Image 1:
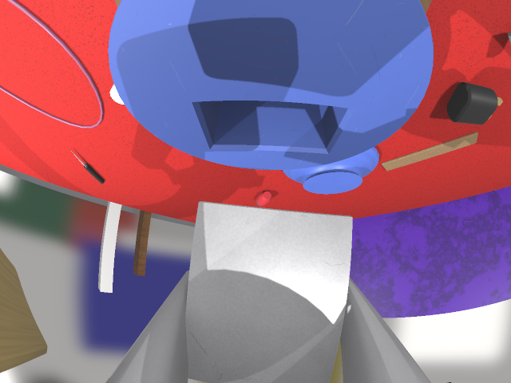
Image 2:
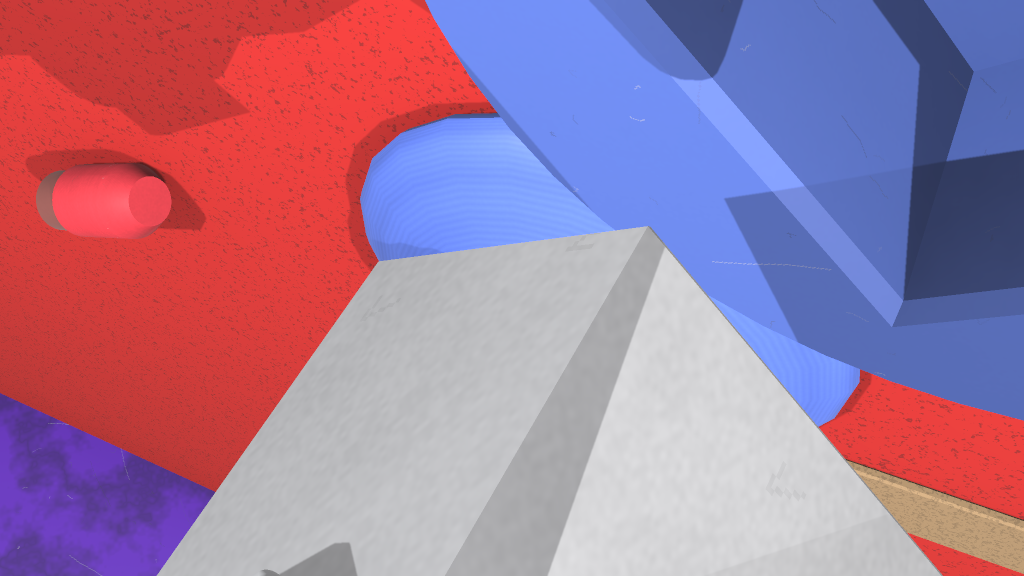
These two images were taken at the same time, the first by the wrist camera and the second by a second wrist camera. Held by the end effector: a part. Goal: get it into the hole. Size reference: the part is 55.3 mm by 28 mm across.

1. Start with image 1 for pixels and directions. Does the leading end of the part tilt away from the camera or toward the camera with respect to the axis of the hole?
Toward

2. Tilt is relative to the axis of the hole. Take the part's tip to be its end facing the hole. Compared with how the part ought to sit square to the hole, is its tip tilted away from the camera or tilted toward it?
Toward it

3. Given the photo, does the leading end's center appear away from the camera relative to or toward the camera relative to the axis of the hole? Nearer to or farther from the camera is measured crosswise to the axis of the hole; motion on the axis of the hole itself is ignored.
Away

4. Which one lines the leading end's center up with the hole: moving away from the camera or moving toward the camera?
Toward

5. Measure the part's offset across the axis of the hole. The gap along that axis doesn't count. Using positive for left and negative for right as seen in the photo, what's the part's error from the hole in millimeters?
-0.9 mm

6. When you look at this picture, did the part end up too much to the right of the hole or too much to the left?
right

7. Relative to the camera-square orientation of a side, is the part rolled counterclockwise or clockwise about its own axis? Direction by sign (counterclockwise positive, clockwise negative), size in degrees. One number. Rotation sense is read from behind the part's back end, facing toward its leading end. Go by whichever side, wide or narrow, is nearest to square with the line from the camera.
-5

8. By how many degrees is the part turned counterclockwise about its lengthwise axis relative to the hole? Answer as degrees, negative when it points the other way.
-1

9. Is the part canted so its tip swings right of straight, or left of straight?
Right

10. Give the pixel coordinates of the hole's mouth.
[272, 130]

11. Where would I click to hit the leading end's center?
[274, 215]

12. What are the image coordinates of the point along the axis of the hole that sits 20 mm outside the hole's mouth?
[272, 169]

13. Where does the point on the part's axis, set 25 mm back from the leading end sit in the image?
[268, 277]

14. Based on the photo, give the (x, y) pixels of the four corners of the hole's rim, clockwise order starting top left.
[197, 105], [349, 111], [326, 152], [212, 147]

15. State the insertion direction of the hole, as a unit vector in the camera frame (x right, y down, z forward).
[0.04, -0.95, 0.32]

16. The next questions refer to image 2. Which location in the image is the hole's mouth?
[895, 92]

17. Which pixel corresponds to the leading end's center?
[723, 482]

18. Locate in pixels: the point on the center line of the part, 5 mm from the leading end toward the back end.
[696, 539]

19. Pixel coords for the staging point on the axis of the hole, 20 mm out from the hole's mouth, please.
[832, 273]

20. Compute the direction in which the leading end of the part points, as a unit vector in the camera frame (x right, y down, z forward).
[0.48, -0.76, 0.44]

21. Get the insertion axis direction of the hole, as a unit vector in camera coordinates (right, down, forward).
[0.40, -0.80, 0.45]

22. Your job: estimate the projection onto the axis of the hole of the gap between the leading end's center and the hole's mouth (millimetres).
38.4

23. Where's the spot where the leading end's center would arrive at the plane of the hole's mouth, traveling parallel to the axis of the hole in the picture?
[857, 114]

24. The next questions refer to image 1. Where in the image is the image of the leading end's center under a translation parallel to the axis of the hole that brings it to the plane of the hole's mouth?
[274, 135]
